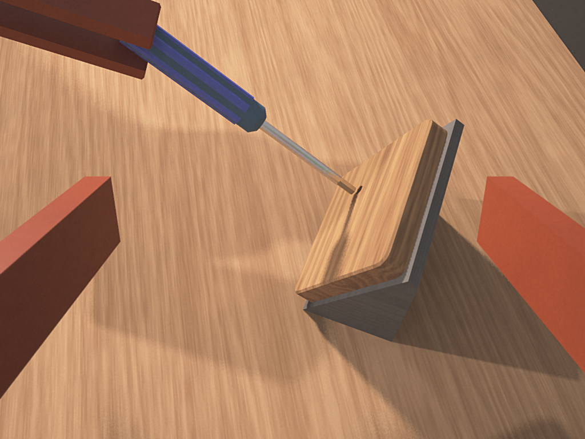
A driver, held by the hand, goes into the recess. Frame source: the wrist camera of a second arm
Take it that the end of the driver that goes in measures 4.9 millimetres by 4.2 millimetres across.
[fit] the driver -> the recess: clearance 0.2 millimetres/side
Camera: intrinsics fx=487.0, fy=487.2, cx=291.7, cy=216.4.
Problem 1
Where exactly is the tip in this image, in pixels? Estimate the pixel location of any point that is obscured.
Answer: (353, 191)
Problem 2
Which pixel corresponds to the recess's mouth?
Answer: (359, 189)
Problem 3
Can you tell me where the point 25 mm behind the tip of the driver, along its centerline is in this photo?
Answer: (315, 163)
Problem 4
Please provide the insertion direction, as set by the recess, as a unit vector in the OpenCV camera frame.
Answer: [0.82, 0.51, 0.25]
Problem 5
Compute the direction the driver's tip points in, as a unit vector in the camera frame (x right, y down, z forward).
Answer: [0.79, 0.54, 0.29]
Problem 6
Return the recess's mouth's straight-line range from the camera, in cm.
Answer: 25.3 cm
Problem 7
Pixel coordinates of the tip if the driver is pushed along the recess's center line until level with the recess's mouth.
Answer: (356, 193)
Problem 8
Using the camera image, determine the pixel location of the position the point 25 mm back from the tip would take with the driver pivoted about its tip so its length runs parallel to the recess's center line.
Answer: (313, 165)
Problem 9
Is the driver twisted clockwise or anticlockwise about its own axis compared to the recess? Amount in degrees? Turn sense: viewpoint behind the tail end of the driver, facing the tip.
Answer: Hard to tell from this view: somewhere between 13 degrees clockwise and 36 degrees anticlockwise. I'd look again from closer, or from another side.
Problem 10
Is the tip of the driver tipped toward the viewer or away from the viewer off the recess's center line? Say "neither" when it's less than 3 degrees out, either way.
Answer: neither
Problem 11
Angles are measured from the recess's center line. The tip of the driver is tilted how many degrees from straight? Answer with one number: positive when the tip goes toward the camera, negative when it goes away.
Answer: -2°
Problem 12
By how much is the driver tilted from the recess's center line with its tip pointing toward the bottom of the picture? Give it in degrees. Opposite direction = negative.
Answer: 3
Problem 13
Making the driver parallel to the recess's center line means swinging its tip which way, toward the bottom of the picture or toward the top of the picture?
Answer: Up
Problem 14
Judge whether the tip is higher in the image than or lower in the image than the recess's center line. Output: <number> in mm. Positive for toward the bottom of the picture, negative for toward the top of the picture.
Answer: 2.3
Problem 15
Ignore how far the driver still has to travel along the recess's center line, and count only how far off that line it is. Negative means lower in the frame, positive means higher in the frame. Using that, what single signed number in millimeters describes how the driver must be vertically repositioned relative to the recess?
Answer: +2.3 mm
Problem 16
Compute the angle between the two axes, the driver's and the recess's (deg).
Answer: 4 degrees
